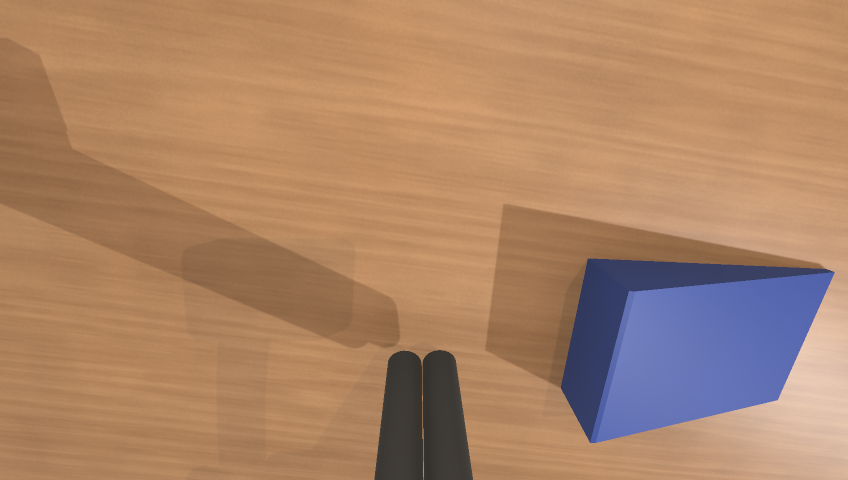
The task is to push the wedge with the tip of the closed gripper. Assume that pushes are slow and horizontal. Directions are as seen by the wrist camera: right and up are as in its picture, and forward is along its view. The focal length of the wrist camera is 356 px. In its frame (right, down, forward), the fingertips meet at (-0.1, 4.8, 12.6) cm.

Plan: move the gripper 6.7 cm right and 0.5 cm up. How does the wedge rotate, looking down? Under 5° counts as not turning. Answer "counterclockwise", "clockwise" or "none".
none
